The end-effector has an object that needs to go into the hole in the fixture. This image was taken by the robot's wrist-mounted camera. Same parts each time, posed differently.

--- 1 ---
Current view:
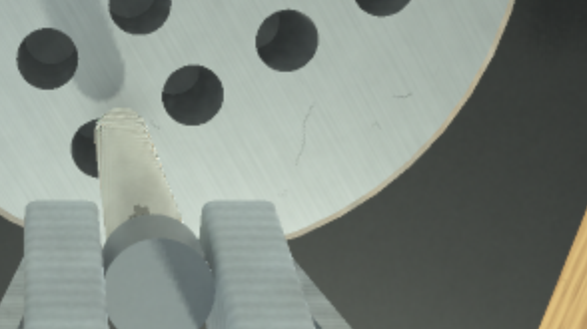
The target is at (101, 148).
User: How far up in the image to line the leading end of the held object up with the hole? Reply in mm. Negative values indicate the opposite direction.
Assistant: -5
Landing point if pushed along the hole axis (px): (119, 125)
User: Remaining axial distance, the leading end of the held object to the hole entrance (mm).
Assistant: Can't tell exactly from nearly end-on: probably 0 to 22 mm. A look from the side would settle it.

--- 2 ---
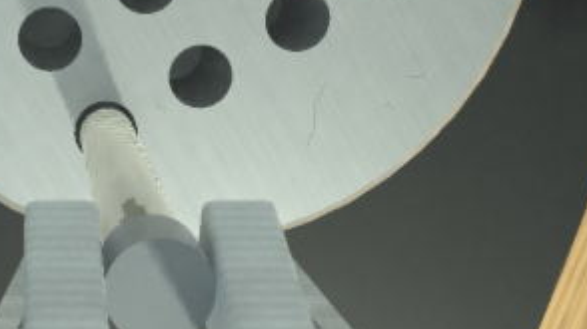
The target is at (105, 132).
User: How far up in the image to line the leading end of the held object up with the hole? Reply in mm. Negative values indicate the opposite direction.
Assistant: 0
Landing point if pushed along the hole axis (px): (105, 132)
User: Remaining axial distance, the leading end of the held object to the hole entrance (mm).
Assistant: Can't tell exactly from nearly end-on: probably 0 to 14 mm. A look from the side would settle it.

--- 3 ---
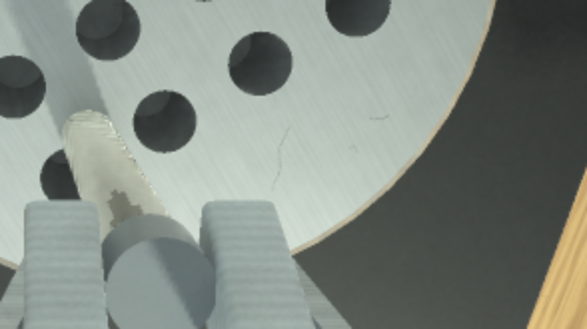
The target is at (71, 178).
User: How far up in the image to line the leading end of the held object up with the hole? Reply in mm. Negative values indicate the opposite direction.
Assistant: -9
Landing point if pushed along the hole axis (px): (87, 135)
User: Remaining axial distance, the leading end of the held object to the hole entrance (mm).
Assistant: Can't tell exactly from nearly end-on: probably 0 to 12 mm. A look from the side would settle it.

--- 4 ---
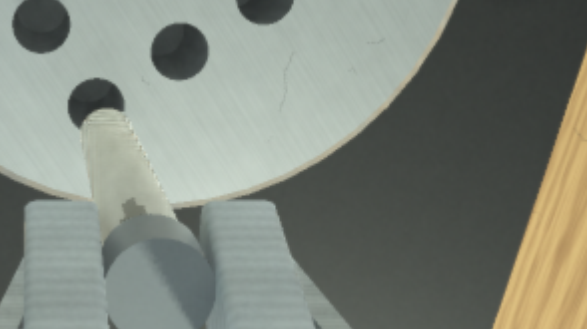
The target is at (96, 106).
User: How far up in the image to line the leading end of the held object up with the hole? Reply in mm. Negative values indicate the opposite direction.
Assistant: 1
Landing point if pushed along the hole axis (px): (99, 111)
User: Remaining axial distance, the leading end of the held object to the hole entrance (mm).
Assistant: Can't tell exactly from nearly end-on: probably 13 to 40 mm. A look from the side would settle it.

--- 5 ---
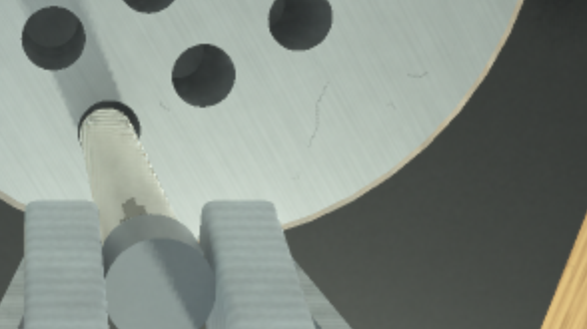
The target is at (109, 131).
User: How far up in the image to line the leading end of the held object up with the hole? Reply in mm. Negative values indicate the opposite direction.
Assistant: 0
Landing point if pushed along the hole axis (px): (105, 131)
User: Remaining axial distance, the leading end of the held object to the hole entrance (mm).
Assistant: Can't tell exactly from nearly end-on: probably 0 to 14 mm. A look from the side would settle it.

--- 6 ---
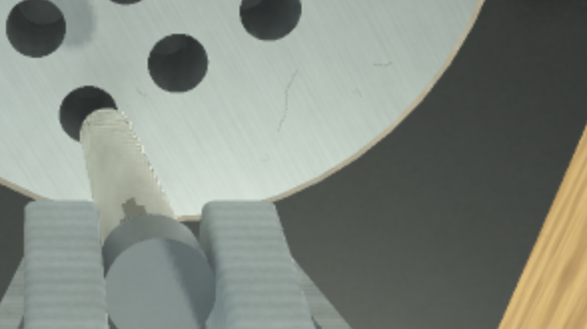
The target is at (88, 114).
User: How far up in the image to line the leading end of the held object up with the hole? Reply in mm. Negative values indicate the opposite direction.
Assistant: 0
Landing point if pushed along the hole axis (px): (105, 113)
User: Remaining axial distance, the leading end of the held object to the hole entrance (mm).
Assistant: Can't tell exactly from nearly end-on: probably 4 to 31 mm. A look from the side would settle it.
